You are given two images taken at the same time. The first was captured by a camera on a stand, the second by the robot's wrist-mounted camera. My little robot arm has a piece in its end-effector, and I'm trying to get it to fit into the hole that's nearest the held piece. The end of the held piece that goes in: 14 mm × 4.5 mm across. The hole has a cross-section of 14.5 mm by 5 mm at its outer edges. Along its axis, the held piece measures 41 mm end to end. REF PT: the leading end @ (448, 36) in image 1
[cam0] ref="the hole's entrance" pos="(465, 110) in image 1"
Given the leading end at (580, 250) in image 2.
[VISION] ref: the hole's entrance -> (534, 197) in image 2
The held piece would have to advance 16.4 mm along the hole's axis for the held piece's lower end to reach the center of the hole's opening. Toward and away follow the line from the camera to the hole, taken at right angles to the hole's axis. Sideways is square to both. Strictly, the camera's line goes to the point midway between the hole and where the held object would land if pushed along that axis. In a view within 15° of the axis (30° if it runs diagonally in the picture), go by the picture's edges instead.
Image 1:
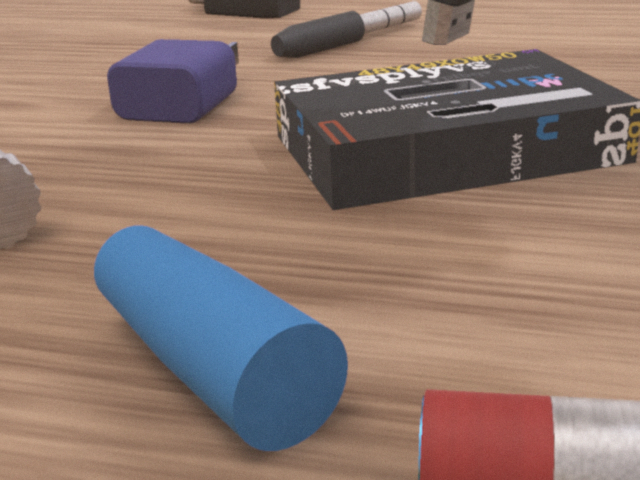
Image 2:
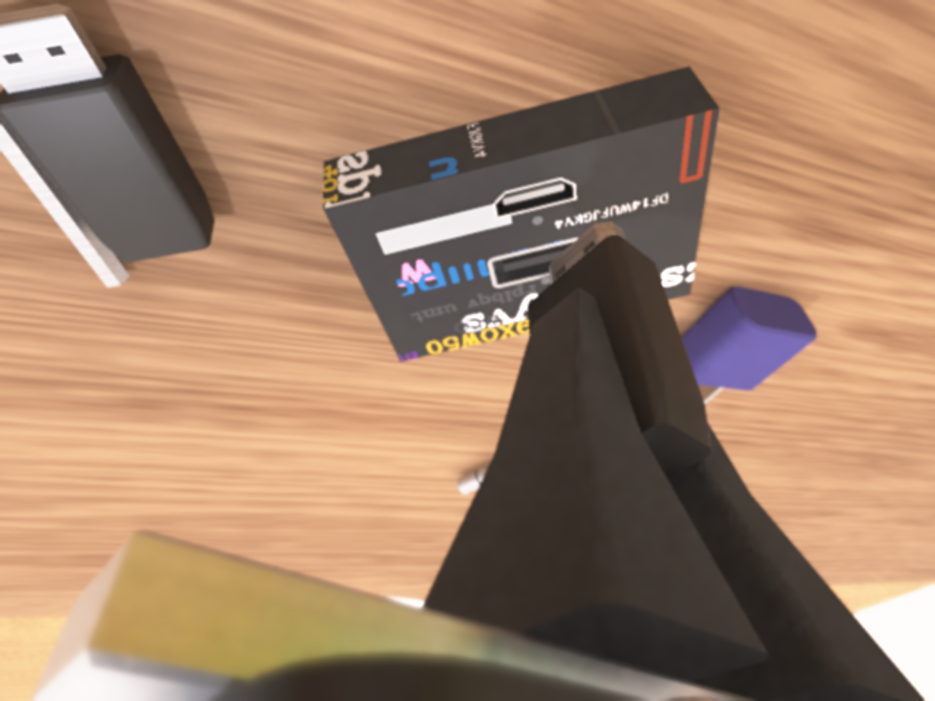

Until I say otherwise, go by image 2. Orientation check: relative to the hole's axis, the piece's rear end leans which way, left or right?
Left

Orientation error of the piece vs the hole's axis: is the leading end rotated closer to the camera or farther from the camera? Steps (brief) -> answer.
Leading end at (580, 250)
10 mm back along its center line: (589, 290)
If it were straight, that would be at (597, 294)
The difference has a component of 5.8 px closer to the camera
At about 4.16 px/mm, that's 5.8 / 4.16 = 1.4 mm
Its rear end leans asin(1.4 / 10) = 8° that way, so its leading end points farther from the camera
Final answer: Farther

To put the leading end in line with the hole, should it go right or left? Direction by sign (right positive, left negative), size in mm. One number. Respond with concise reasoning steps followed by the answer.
Leading end at (580, 250), hole at (534, 197)
Gap along the axis ≈ 16.4 mm
Pushed straight in, it lands at (558, 187)
Its miss has a component of 25.6 px right
Scale that way ≈ 5.66 px/mm
Offset = 25.6 / 5.66 = 4.5 mm
Final answer: -4.5

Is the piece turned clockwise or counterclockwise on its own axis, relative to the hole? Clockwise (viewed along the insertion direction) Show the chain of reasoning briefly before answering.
Across its leading end, its midline runs from (550, 276) to (613, 221)
Matched to the hole, that would run from (538, 257) to (624, 242)
So it's rolled about 40° counterclockwise
Final answer: Counterclockwise
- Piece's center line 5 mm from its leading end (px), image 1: (452, 12)
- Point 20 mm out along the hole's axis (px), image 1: (467, 15)
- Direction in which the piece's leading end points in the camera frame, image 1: [-0.09, 0.85, 0.51]
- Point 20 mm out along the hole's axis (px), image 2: (559, 275)
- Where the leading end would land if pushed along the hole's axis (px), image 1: (447, 114)
